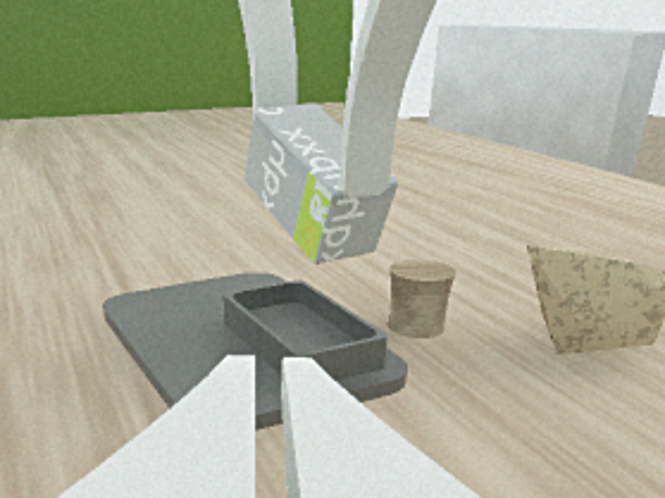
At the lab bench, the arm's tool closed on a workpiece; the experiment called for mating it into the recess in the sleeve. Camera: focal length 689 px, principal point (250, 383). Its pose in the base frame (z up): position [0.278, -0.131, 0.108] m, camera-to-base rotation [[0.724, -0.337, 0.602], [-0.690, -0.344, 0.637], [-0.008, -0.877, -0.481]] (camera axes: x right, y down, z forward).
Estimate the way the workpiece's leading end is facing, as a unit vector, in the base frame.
[0.11, 0.34, -0.94]

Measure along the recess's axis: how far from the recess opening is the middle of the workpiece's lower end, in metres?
0.032 m

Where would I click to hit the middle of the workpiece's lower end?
(306, 214)

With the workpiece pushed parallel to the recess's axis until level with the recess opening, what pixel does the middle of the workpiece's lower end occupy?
(304, 307)

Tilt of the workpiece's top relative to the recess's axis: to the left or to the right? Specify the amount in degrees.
10° right

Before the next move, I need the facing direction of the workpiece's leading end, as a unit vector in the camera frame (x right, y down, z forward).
[-0.15, 0.67, 0.73]

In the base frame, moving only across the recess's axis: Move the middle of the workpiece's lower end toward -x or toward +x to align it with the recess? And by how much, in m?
0.005 m -x

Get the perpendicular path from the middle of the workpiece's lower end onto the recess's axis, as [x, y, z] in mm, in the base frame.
[-5.0, -2.7, 0.0]

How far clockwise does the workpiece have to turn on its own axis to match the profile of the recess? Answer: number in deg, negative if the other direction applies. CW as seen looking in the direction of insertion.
3

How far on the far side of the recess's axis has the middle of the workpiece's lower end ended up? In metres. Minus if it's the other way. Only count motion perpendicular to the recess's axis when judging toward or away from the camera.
0.006

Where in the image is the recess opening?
(299, 313)

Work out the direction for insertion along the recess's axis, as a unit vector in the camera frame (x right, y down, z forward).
[0.01, 0.88, 0.48]

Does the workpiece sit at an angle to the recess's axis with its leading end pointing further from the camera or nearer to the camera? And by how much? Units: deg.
18° further

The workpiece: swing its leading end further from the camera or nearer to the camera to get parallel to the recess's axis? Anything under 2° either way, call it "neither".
nearer

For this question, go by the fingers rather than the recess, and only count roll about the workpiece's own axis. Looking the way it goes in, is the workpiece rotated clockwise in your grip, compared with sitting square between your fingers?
No
